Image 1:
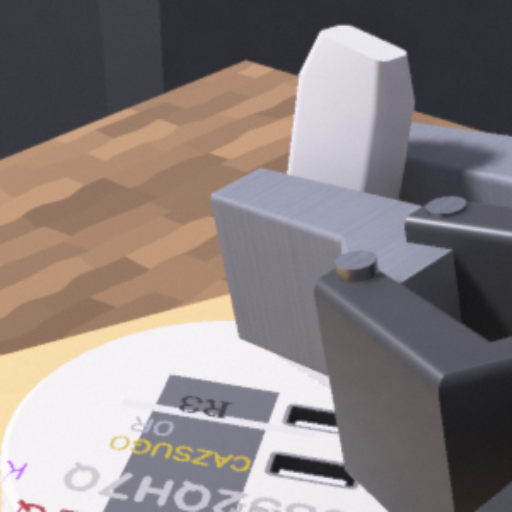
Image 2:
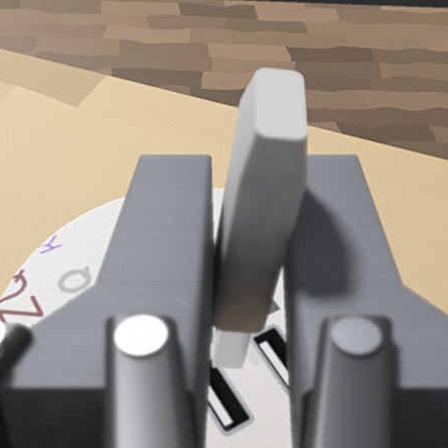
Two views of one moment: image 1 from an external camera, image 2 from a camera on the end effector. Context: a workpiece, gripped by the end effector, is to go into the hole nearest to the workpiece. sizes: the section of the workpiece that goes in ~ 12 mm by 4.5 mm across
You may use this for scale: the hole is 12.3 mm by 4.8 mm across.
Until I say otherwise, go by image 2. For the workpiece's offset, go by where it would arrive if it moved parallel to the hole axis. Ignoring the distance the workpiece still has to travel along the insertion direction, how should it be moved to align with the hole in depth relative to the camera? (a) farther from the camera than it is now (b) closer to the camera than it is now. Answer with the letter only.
b

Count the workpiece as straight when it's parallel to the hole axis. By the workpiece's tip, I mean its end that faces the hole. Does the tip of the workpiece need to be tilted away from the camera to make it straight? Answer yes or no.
no

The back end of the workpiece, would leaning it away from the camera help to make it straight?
Yes

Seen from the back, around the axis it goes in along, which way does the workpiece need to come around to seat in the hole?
Counterclockwise

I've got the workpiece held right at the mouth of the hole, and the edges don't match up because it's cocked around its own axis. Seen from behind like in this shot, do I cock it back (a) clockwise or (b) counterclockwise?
b
